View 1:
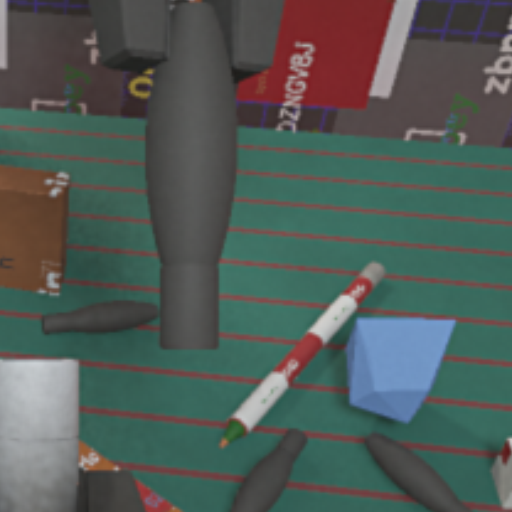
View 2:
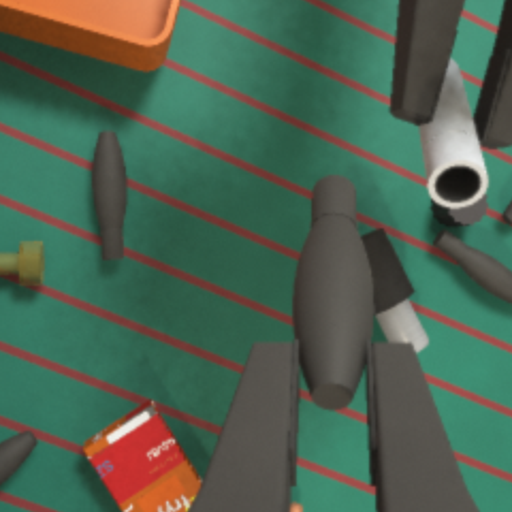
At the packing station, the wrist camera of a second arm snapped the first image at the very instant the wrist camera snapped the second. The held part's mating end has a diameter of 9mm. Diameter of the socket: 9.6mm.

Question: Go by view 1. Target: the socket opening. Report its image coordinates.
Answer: (36,360)

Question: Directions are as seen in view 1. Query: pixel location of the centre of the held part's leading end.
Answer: (188,349)

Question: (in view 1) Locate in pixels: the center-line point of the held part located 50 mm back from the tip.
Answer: (192,27)

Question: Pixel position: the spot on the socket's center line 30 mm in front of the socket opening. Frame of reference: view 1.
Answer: (37,152)

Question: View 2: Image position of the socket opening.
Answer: (457,184)

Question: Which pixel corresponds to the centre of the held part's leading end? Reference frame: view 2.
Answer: (334,191)

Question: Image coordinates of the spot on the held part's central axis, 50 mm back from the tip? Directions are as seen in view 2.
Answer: (332,382)

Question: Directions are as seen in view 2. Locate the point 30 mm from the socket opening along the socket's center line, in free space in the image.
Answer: (478,285)

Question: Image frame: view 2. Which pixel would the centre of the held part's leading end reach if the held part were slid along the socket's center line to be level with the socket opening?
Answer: (334,187)

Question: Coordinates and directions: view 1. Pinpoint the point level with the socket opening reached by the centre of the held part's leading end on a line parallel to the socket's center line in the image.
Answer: (188,359)
